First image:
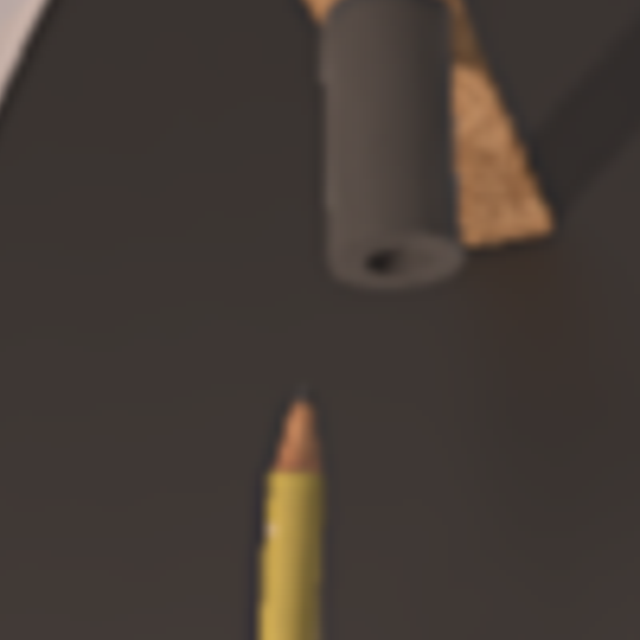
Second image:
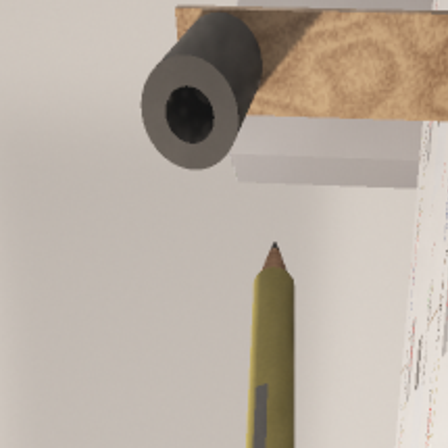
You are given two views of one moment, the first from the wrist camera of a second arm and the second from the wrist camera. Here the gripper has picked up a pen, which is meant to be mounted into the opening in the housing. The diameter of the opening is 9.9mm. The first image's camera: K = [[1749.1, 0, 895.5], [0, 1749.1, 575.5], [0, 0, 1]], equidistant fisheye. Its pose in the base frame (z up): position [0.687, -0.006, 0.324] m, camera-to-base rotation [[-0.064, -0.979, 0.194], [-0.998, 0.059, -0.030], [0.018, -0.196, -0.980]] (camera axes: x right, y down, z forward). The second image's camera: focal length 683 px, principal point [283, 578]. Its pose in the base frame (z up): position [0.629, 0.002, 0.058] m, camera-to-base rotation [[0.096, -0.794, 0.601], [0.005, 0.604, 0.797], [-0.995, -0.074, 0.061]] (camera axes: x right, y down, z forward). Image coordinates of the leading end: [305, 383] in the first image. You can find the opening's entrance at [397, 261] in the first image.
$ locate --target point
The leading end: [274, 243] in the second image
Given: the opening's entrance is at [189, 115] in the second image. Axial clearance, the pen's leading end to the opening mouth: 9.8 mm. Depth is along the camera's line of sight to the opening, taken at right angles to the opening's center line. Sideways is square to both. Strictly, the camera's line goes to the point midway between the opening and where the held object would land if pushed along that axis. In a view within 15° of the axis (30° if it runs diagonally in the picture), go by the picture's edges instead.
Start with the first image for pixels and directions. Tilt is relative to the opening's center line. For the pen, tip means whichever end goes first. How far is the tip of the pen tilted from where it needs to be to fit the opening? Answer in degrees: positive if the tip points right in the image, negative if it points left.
+8°

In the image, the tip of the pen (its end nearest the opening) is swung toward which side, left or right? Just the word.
right

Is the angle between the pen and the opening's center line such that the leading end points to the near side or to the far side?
Near side

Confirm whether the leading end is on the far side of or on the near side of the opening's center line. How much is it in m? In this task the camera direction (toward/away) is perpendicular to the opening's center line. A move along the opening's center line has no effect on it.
Far side, 0.023 m

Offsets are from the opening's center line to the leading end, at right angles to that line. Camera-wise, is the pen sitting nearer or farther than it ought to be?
farther
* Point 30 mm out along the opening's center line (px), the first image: [409, 458]
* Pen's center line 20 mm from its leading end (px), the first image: [296, 511]
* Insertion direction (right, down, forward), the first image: [-0.14, -0.97, 0.19]
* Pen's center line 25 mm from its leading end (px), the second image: [273, 319]
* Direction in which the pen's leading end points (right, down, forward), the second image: [0.01, -0.84, 0.54]
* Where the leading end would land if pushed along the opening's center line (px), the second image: [279, 225]
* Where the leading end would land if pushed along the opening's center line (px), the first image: [302, 324]

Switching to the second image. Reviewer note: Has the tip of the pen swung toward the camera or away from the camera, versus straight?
The tip has swung 6° toward the camera.

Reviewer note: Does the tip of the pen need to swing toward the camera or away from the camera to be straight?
The tip needs to swing 6° away from the camera.
